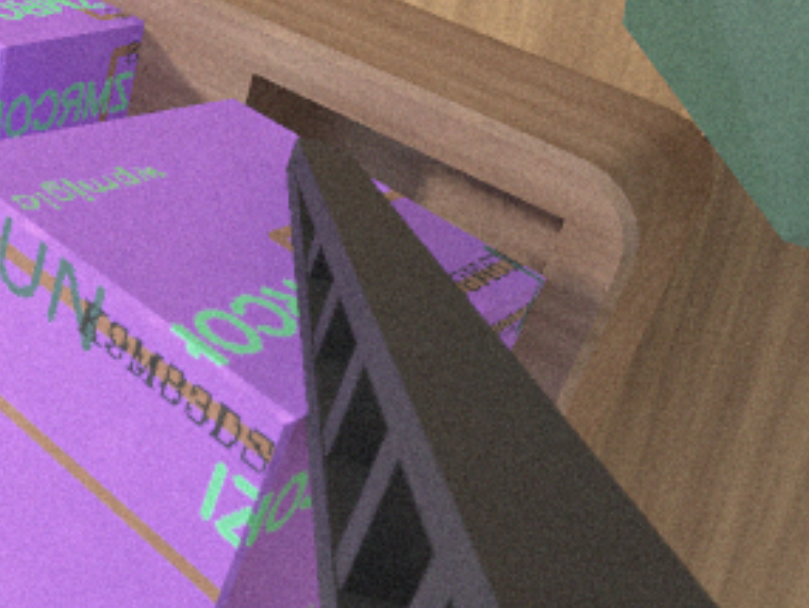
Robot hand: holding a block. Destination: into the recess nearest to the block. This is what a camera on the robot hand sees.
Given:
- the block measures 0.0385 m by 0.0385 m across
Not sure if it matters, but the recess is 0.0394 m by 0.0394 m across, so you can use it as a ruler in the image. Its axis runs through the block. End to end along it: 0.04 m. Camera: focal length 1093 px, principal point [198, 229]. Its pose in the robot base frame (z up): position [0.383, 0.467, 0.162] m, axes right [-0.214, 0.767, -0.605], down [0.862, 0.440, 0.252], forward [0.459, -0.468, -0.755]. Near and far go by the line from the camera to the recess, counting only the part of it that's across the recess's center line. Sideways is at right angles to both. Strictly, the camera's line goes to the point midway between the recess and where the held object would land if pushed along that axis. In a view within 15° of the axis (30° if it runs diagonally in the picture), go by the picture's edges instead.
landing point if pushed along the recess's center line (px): [367, 305]

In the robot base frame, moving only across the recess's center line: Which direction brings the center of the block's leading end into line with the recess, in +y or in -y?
-y

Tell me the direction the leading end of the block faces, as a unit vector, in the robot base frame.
[0.03, 0.06, -1.00]
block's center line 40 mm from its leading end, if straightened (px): [59, 497]
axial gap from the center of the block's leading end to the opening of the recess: 10.6 mm
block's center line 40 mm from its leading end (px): [41, 469]

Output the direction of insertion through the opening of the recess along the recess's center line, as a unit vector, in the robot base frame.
[0.00, 0.00, -1.00]
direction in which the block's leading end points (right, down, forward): [0.64, -0.20, 0.74]
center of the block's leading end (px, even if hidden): [319, 335]
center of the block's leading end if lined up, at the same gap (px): [297, 321]

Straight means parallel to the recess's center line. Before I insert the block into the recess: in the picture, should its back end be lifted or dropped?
Dropped
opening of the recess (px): [346, 292]

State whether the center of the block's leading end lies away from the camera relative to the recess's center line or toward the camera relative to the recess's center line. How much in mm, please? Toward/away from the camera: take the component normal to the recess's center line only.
toward, 1.5 mm

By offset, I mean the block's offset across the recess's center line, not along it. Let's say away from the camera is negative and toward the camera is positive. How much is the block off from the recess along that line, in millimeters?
+1.5 mm
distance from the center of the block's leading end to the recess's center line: 2.9 mm
